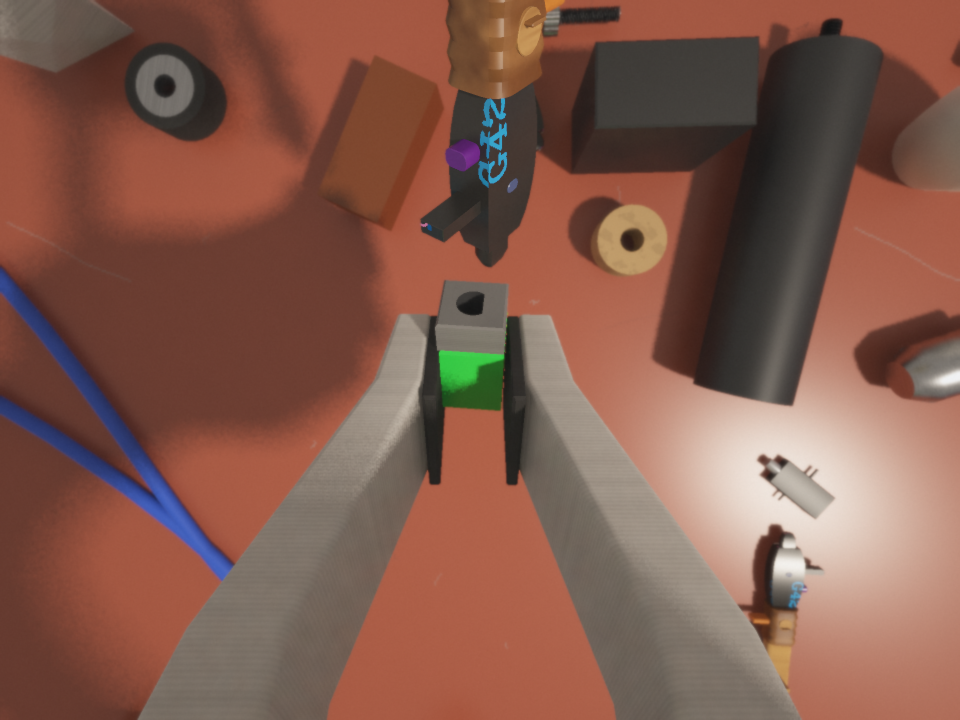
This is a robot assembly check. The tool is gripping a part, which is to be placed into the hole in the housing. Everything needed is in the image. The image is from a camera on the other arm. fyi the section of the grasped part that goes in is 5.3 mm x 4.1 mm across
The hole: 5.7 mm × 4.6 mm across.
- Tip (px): (491, 260)
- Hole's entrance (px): (473, 303)
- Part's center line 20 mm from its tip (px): (494, 139)
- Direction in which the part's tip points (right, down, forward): [0.00, 0.64, 0.77]
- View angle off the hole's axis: 46 deg
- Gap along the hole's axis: 8 mm
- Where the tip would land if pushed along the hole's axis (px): (491, 295)
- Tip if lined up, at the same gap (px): (472, 267)

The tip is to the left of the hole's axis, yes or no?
No

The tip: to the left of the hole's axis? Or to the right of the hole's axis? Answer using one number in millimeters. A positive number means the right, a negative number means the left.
+3

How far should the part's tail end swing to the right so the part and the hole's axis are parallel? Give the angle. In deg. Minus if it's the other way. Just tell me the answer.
0

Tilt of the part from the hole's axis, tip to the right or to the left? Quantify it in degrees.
0 deg

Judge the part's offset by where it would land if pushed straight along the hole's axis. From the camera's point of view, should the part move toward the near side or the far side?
Toward the near side.

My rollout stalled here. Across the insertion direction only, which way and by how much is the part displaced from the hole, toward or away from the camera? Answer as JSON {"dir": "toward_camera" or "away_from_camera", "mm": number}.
{"dir": "away_from_camera", "mm": 2}

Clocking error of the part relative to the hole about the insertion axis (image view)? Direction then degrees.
CW 31 deg

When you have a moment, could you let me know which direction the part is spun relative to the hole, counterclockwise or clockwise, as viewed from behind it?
Clockwise
